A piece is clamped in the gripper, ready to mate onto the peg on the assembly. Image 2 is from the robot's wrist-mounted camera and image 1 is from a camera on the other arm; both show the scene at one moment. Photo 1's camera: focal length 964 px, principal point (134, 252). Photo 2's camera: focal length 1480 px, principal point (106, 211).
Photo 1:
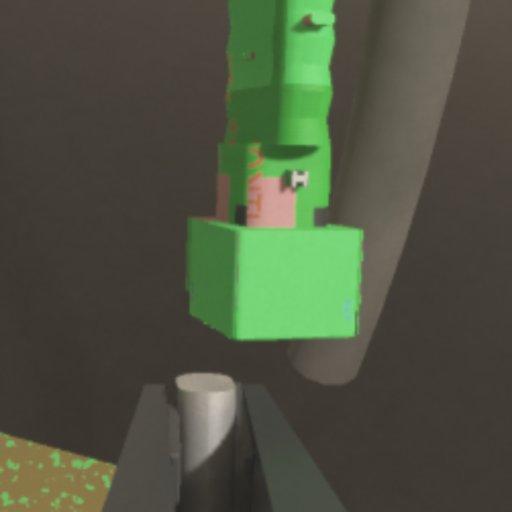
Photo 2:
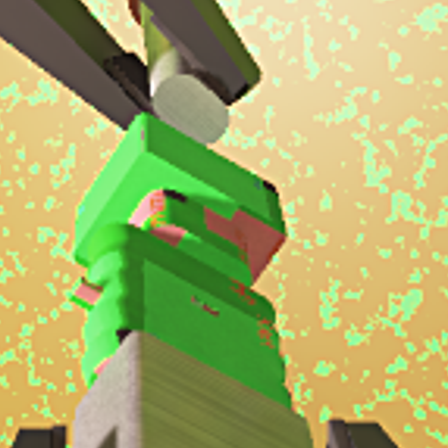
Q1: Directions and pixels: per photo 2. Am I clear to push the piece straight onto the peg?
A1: Not yet. Twist the piece 13.8° clockwise, as seen from its back end. Move the piece 4.4 mm to the right and 10.7 mm toward the viewer. Then push it straight on.
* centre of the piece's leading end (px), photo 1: (266, 323)
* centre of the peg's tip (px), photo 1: (205, 382)
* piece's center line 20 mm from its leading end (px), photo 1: (271, 192)
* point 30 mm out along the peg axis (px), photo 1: (206, 177)
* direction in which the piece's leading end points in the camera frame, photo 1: [-0.02, 0.99, 0.11]
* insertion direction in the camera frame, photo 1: [0.00, 1.00, 0.08]
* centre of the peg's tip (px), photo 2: (191, 110)
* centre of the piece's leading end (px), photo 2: (176, 200)
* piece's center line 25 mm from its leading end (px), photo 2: (182, 277)
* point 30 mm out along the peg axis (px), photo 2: (207, 191)
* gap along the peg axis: 7.8 mm
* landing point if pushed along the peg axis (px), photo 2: (173, 180)
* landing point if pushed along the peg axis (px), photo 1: (266, 373)
